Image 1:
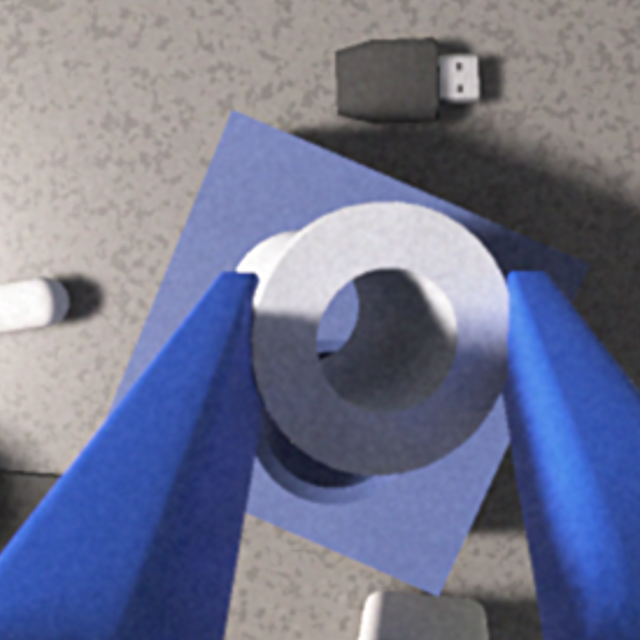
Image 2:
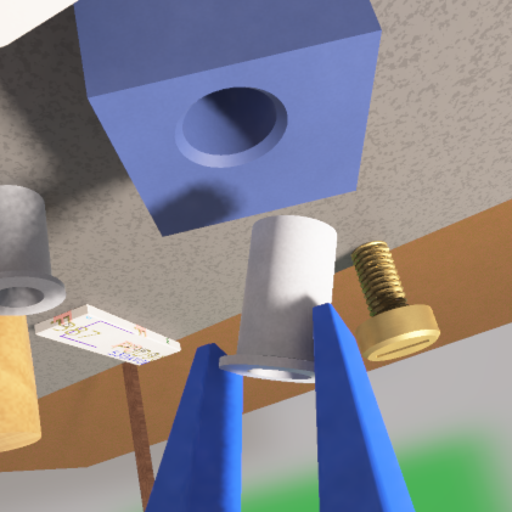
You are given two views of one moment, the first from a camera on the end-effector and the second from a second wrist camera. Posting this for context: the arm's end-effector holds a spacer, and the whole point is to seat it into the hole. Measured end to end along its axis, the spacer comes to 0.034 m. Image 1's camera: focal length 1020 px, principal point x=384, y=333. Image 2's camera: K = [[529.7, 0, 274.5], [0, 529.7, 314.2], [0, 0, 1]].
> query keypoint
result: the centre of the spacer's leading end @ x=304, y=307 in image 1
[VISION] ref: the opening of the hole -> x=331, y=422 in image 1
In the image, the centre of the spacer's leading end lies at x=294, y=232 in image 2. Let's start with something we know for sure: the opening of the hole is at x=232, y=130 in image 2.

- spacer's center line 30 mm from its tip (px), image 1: x=376, y=336
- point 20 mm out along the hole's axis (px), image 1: x=317, y=450
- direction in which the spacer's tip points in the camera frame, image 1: [-0.32, -0.12, 0.94]
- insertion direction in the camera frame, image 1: [0.04, -0.09, 0.99]
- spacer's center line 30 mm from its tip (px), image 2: x=281, y=357
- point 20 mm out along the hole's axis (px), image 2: x=252, y=207
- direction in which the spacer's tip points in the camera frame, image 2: [0.11, -0.97, 0.22]
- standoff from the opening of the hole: 19.3 mm
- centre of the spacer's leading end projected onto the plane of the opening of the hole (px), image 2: x=275, y=166
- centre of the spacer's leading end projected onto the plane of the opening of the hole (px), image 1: x=320, y=299
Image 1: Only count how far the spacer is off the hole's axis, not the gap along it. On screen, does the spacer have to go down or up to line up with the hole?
Down
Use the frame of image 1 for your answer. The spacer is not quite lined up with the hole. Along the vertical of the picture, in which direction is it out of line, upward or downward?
Upward
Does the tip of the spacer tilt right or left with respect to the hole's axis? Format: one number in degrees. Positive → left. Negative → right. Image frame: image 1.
+21
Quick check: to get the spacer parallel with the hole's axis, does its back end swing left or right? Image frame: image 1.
left
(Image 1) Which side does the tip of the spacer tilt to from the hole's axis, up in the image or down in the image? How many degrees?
up, 2°
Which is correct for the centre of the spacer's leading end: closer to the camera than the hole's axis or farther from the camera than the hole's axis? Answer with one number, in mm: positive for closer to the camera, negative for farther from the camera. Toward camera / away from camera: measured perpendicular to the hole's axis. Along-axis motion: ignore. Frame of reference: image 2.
-17.0
